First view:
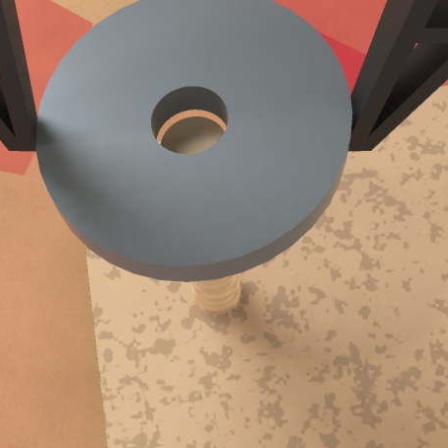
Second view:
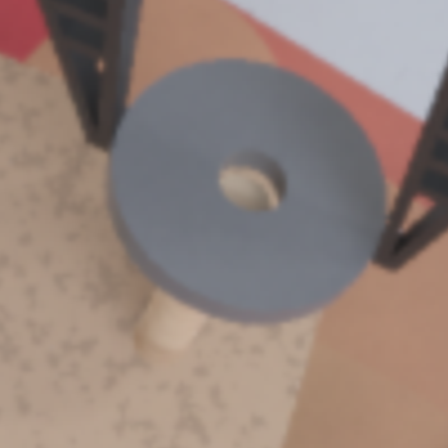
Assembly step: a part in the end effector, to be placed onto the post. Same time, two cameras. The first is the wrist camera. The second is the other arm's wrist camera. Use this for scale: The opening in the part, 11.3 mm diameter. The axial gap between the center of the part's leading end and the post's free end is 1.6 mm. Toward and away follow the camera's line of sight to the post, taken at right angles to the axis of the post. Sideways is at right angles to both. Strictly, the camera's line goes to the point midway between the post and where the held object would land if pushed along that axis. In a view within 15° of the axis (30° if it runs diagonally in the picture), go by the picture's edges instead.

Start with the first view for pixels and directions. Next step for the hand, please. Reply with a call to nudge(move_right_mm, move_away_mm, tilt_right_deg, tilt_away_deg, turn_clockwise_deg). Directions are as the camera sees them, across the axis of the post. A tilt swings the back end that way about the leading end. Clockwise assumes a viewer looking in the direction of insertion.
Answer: nudge(0.0, 0.3, 0, 1, 0)
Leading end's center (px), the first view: x=192, y=142
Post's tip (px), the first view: x=193, y=145
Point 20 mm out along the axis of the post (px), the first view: x=180, y=60
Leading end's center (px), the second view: x=243, y=197
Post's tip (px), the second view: x=240, y=202
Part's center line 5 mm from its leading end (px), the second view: x=252, y=183
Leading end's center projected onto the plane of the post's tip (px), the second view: x=241, y=201
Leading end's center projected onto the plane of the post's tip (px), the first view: x=193, y=147
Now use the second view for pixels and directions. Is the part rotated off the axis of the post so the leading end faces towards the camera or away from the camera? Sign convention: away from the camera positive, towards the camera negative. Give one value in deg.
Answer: 0
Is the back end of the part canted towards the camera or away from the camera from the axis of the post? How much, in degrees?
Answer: 0°
